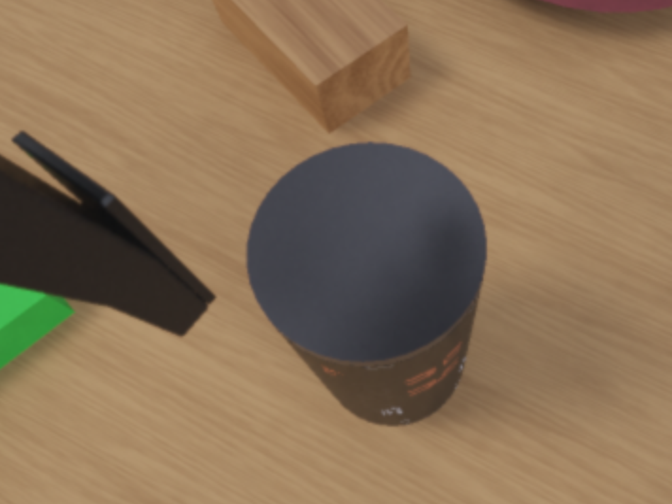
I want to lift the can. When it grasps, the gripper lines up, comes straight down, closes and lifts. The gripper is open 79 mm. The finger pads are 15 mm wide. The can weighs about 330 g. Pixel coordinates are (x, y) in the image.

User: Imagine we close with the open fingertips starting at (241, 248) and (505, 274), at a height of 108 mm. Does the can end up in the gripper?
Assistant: Yes.
